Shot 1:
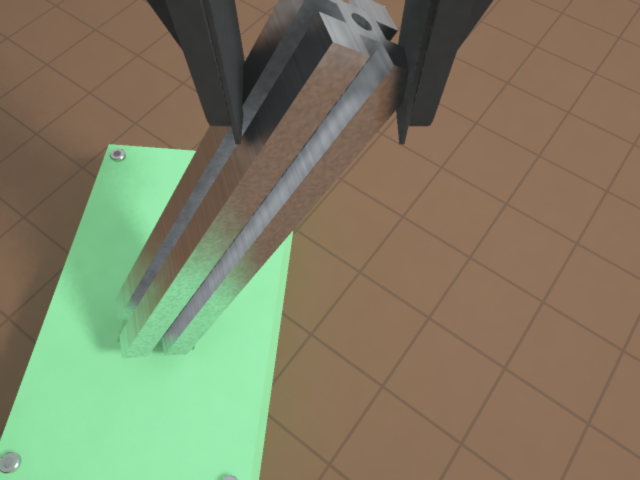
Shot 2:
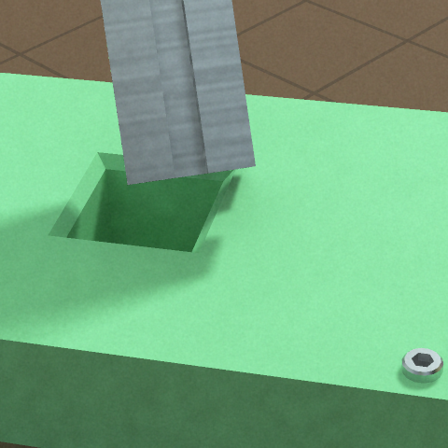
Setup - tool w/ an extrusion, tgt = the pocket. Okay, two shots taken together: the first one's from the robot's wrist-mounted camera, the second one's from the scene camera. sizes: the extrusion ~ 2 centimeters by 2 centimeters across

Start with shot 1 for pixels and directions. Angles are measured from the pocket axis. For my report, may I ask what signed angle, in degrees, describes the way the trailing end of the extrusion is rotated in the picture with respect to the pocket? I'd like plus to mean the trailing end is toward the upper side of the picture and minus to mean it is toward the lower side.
+11°

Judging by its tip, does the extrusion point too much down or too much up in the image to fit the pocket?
down

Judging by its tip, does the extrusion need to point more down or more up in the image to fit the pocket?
up

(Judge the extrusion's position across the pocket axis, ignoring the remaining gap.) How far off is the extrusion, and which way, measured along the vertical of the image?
8 mm toward the bottom

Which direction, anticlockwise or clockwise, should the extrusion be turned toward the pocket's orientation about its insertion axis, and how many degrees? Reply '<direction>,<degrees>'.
clockwise,21

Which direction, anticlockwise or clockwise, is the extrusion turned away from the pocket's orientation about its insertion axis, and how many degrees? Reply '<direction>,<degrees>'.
anticlockwise,21

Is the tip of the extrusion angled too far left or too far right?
Too far left

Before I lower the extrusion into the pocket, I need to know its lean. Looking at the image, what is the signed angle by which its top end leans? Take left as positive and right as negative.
-32°

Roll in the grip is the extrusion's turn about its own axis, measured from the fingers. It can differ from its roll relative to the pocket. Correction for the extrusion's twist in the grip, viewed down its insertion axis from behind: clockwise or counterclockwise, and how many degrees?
Clockwise 20°

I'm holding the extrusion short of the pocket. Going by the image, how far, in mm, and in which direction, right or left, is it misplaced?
1 mm, left

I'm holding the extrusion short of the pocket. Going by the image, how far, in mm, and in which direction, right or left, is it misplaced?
1 mm, left
